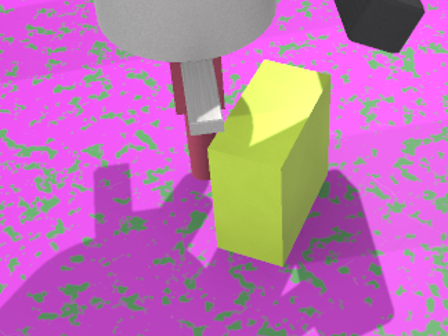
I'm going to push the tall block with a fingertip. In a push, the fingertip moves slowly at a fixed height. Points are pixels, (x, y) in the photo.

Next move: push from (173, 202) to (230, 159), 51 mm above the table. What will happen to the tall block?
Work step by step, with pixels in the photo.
In the photo, it goes mostly right.
The center of mass is at (273, 162). Projected to the push's height, it's at (272, 126).
The push's line passes through the center of mass.
Pushing right, through the center of mass, slides it with almost no turn.
Answer: It slides along with almost no turn.
